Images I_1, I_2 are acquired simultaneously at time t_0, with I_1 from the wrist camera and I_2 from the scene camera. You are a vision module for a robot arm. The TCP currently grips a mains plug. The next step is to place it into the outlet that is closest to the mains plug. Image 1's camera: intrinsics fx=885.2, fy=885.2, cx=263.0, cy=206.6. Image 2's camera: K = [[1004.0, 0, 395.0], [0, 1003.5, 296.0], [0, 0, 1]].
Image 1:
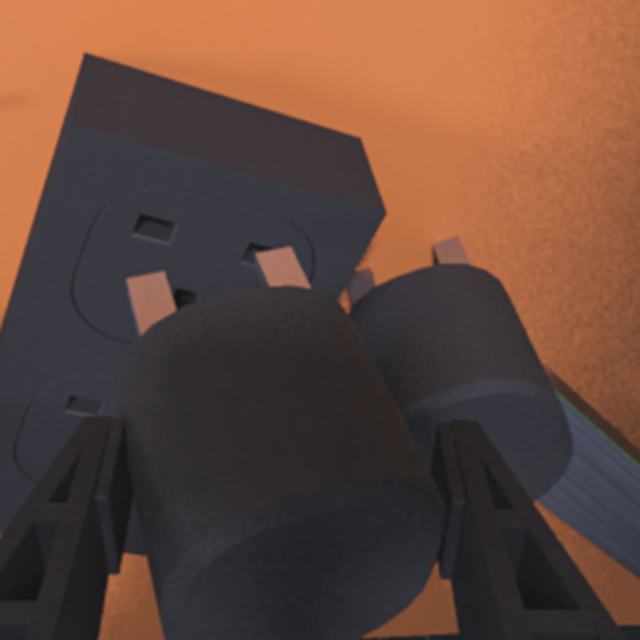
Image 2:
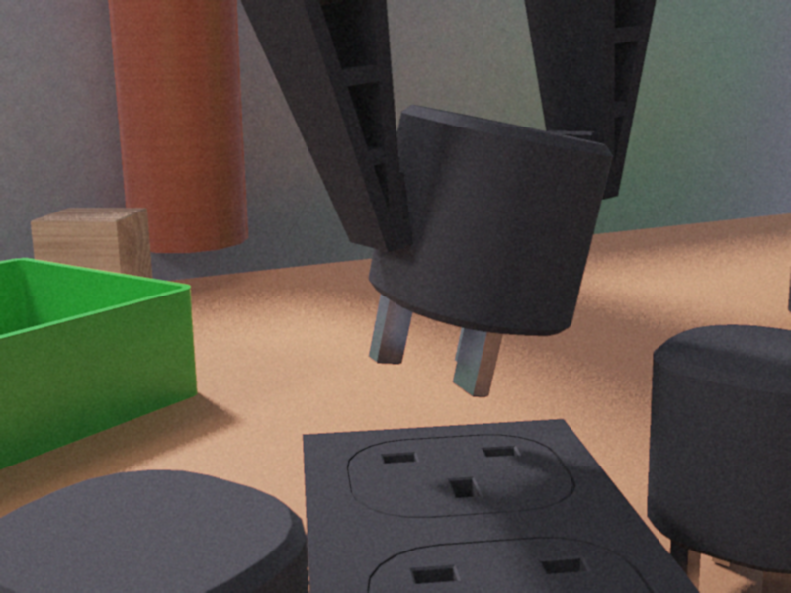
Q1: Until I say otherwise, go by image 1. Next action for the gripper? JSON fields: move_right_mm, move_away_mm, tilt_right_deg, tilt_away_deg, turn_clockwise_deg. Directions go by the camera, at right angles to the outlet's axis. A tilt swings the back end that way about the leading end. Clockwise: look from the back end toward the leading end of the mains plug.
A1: {"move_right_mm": -3.1, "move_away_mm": 7.8, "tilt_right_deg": -12, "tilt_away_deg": -4, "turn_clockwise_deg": 22}
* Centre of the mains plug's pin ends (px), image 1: [211, 308]
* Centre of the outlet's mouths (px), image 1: [193, 280]
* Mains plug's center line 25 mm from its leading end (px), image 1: [251, 420]
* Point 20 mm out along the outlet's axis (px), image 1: [196, 352]
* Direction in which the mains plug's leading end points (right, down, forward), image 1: [-0.29, -0.61, 0.74]
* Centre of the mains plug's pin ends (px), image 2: [450, 378]
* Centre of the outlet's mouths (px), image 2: [458, 472]
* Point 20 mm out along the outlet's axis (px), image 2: [457, 379]
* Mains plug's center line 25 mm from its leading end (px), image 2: [476, 263]
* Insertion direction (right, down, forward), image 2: [0.02, 0.97, 0.23]
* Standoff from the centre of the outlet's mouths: 17.4 mm
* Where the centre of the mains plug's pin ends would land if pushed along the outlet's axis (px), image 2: [451, 456]
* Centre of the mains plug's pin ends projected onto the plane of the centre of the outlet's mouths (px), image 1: [208, 248]
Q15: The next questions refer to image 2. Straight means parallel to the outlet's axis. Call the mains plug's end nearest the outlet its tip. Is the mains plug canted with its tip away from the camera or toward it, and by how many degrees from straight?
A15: Tip toward the camera, 2°
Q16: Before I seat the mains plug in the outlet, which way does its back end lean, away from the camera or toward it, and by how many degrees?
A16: Away from the camera, by 2 degrees.
